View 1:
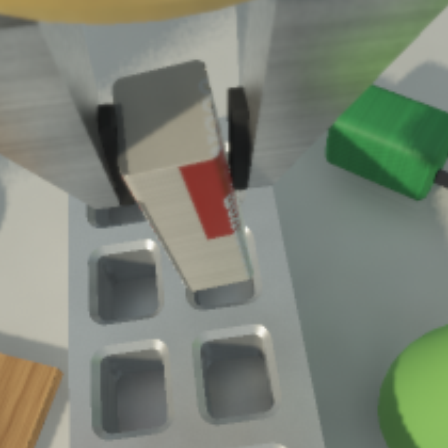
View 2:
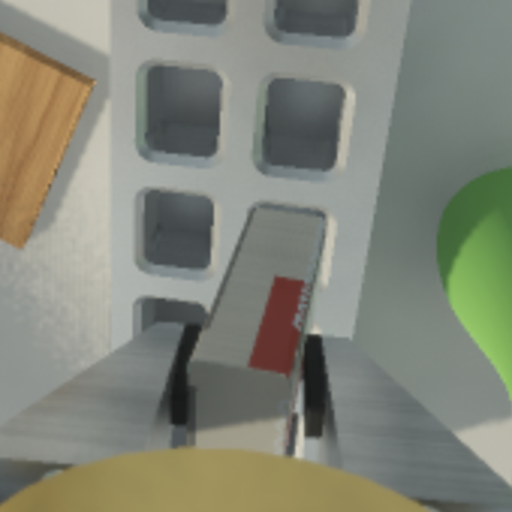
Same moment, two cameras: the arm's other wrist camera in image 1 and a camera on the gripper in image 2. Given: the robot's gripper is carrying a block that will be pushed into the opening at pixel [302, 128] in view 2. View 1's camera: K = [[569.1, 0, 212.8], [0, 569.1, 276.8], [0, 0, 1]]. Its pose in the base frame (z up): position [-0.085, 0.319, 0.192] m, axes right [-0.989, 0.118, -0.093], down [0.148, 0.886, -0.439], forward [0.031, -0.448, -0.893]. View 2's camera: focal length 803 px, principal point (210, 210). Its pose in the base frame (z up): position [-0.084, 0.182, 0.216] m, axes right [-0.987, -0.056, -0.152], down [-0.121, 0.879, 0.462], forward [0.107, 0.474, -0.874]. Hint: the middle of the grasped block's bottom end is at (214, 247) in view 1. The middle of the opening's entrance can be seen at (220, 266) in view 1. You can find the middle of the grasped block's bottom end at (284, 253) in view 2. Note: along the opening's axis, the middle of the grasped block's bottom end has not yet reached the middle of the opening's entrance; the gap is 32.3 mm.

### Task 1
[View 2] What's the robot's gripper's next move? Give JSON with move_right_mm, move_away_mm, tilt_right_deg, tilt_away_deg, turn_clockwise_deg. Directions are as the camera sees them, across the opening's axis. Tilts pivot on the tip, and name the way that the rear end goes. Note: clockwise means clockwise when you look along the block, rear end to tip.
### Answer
{"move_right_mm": 0.0, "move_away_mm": -12.1, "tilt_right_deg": 5, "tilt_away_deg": -2, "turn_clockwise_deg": 1}
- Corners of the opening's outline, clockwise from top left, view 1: (186, 239), (245, 230), (256, 295), (194, 305)
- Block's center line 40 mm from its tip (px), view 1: (168, 129)
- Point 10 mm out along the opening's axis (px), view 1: (217, 248)
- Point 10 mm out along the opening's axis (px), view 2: (299, 147)
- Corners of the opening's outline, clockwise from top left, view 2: (267, 79), (347, 87), (335, 176), (259, 167)
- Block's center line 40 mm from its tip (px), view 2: (240, 400)
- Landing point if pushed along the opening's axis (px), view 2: (295, 179)
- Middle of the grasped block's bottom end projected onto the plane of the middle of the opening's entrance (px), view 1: (225, 307)
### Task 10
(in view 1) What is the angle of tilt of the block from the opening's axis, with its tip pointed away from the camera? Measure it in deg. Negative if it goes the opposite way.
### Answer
2
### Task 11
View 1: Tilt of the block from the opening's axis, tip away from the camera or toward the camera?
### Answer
Away
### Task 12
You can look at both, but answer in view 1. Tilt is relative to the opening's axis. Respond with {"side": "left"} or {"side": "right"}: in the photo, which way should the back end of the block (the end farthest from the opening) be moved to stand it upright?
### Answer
{"side": "right"}
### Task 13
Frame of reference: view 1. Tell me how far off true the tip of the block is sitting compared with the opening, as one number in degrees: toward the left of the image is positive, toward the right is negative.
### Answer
-5°
